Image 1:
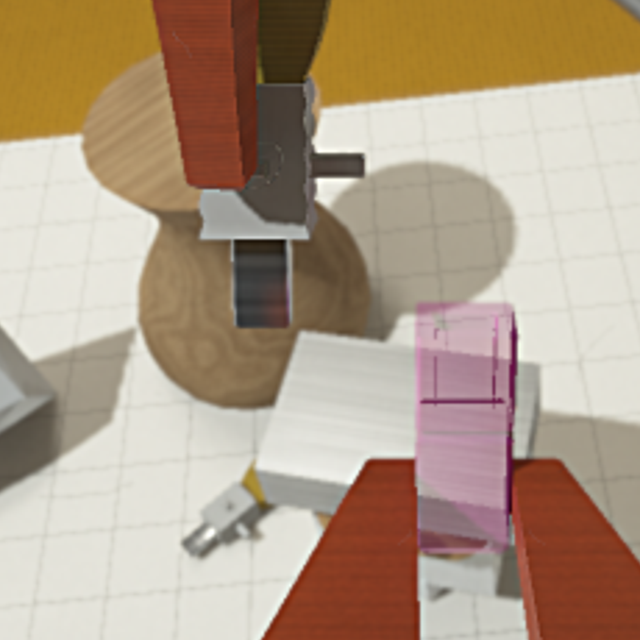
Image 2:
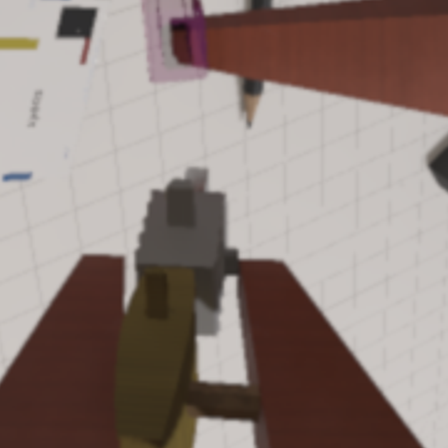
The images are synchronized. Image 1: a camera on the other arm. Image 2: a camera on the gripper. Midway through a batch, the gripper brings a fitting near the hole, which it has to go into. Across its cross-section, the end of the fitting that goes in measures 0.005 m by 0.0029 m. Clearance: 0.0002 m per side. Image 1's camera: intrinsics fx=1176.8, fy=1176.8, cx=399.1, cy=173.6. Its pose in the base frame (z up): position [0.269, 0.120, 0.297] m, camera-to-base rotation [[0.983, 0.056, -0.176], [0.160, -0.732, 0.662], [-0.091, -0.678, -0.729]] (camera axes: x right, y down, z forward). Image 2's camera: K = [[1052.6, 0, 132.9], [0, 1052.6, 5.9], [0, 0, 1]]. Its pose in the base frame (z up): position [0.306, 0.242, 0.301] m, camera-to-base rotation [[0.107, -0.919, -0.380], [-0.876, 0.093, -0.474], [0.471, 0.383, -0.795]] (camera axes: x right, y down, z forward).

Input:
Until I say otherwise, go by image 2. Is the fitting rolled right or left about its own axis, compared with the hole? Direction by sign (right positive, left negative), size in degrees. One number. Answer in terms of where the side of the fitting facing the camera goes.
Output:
1.3
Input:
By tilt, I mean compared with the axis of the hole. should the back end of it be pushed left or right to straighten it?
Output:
right
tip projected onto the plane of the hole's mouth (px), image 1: (263, 326)
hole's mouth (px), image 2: (176, 46)
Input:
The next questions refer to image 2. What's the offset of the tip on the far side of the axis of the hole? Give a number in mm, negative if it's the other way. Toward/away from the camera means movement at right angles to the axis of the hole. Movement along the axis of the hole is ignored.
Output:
18.2
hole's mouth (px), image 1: (466, 319)
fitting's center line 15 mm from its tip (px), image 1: (259, 157)
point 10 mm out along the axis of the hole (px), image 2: (183, 85)
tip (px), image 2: (197, 184)
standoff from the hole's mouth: 0.4 mm
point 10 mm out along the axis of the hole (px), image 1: (468, 217)
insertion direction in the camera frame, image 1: [0.00, 0.93, 0.36]
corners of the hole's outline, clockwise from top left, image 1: (435, 310), (495, 310), (498, 328), (436, 328)
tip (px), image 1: (263, 323)
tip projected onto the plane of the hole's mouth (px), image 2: (197, 182)
